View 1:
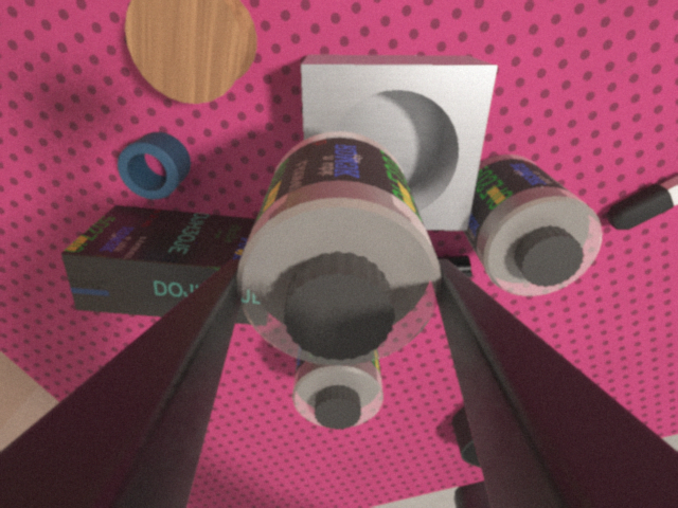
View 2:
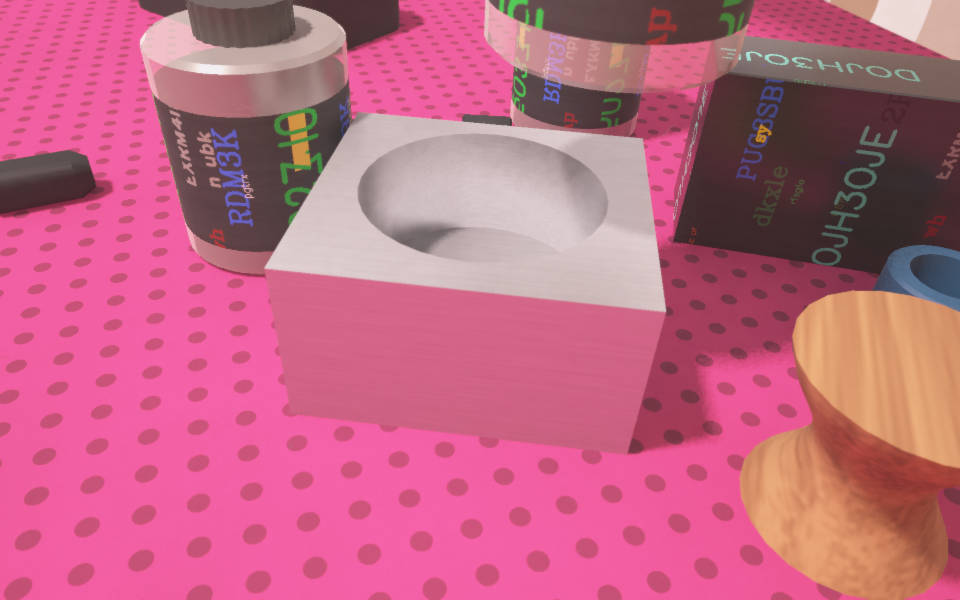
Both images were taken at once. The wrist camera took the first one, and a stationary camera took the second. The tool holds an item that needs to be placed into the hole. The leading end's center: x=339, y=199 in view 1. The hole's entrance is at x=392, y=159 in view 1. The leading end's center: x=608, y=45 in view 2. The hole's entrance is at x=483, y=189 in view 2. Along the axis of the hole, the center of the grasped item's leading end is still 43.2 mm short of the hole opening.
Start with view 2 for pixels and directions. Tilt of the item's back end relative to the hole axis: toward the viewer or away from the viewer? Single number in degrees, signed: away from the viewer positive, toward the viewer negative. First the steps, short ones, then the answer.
Leading end at x=608, y=45
10 mm back along its center line: x=614, y=6
If it were straight, that would be at x=614, y=6
The difference has a component of 0.0 px away from the viewer
At about 1.19 px/mm, that's 0.0 / 1.19 = 0.0 mm
Its back end leans asin(0.0 / 10) = 0° that way
Answer: 0

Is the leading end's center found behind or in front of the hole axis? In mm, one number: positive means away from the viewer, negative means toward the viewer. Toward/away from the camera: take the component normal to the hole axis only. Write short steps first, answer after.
View 2: leading end at x=608, y=45, hole at x=483, y=189
View 1: leading end at x=339, y=199, hole at x=392, y=159
Let g be the gap along the axis, d the offset away from view 2's camera, and s the offset to the right in view 2
s ≈ 30.4 mm
In view 2 it looks 39.1 mm out along the axis: 0.86 g + 0.5 d - 0.04 s = 39.1
In view 1 it looks 8.3 mm out along the axis: 0.33 g + 0.87 d - 0.37 s = 8.3
Solving: g = 43.4 mm, d = 6.0 mm
Answer: +6.0
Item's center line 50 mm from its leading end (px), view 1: x=339, y=251
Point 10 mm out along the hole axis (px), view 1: x=394, y=165
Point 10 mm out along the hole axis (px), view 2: x=485, y=159
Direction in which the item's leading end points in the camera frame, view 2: [-0.04, 0.78, 0.63]
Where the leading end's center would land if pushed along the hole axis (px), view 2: x=585, y=189
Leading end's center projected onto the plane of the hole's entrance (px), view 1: x=339, y=169
